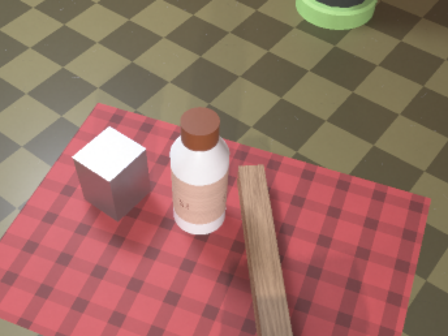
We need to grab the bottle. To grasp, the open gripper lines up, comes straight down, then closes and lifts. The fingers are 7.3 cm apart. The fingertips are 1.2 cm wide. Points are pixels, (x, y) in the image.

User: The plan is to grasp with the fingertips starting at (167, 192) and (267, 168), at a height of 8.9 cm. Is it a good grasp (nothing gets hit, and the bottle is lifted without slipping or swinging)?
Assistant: No
